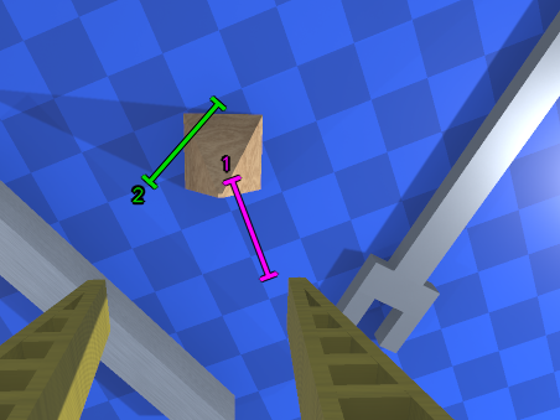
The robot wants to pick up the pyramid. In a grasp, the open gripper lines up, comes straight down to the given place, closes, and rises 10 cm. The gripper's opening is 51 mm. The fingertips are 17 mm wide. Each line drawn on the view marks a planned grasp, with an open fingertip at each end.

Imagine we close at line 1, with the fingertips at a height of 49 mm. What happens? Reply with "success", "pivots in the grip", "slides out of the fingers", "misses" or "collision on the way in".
collision on the way in
